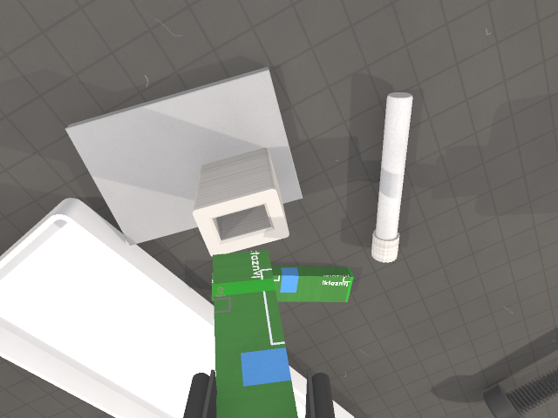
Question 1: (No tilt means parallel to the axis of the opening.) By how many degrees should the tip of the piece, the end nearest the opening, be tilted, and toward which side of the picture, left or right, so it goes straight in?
3° to the right
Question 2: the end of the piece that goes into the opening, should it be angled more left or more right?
right
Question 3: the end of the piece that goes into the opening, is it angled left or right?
left
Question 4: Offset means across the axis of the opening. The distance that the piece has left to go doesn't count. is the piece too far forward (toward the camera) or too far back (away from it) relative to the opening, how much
too far back, 2.0 mm
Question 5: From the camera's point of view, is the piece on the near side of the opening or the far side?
The far side.
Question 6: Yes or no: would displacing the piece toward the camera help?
Yes
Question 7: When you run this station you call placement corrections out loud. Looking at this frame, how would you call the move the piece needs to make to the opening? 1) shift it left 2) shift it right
2
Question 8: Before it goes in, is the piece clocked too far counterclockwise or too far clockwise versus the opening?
clockwise
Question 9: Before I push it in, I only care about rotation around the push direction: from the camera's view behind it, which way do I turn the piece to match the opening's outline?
Counterclockwise
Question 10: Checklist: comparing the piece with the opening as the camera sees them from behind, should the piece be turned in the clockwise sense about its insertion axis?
No
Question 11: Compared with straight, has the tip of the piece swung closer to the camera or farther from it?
closer
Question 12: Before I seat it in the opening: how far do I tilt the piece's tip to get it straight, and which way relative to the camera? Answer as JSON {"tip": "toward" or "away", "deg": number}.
{"tip": "away", "deg": 9}
